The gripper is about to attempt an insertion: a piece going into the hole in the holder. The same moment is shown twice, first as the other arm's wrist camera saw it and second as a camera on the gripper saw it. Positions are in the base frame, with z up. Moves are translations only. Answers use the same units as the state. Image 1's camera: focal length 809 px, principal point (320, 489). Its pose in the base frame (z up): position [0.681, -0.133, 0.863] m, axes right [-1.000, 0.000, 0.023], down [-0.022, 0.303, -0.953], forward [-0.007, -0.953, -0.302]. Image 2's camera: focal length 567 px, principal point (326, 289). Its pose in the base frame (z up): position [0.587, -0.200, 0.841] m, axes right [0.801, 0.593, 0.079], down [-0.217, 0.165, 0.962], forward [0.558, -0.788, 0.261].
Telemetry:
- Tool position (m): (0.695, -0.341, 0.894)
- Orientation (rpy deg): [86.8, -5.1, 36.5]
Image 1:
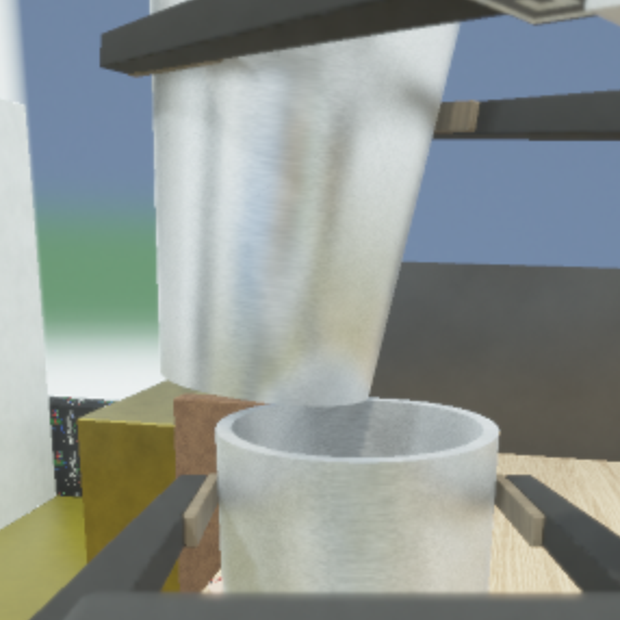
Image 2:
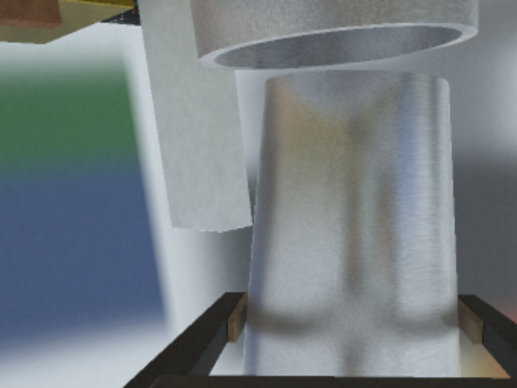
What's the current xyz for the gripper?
(0.695, -0.341, 0.894)
